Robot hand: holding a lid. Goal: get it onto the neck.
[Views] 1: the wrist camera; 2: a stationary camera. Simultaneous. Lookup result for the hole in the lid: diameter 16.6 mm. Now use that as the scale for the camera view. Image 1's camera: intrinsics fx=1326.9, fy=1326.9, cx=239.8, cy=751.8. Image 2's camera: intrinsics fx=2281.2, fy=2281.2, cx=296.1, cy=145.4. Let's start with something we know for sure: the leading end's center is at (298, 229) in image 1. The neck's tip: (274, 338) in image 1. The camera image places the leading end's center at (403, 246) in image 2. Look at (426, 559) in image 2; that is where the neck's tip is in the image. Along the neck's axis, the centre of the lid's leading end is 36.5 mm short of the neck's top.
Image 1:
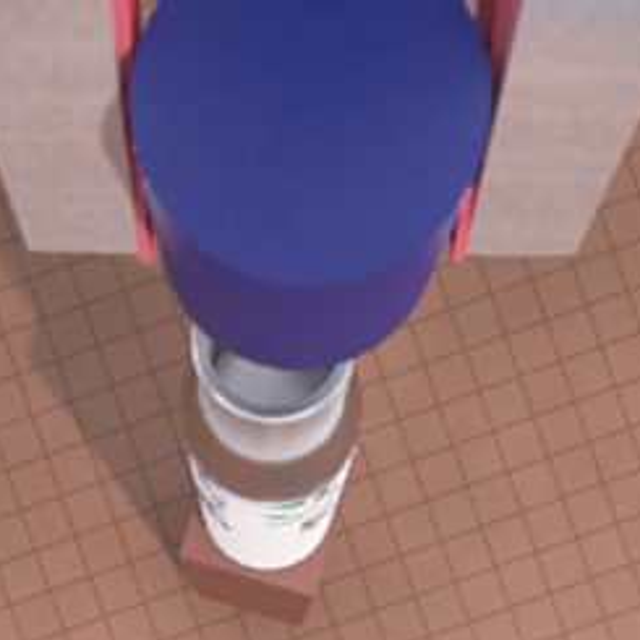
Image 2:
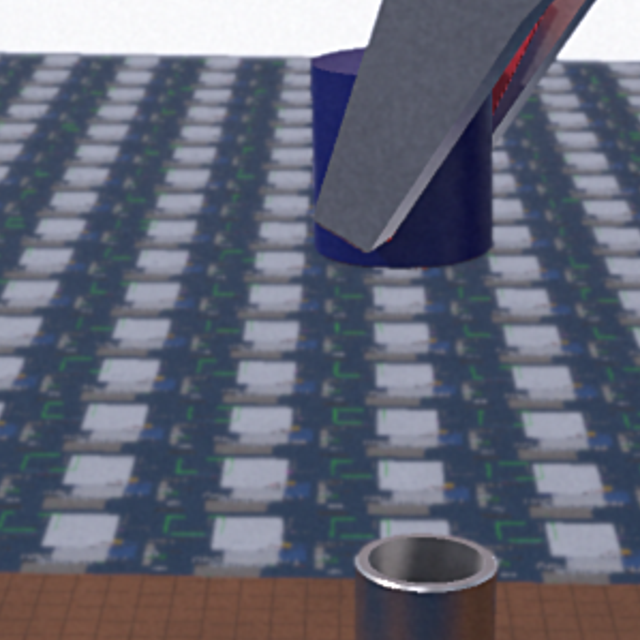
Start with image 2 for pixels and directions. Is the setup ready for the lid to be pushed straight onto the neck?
Not yet. Swing the lid's upper end 2° right, pivoting on its leading end. Move the lid 3.3 mm right. Then slide it straight on.
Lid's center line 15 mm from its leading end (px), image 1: (306, 143)
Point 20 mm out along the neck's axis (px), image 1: (277, 267)
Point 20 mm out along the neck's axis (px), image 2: (430, 390)
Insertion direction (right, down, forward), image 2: [-0.01, 0.97, 0.22]
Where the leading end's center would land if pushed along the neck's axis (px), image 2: (397, 559)
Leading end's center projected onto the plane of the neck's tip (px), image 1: (287, 369)
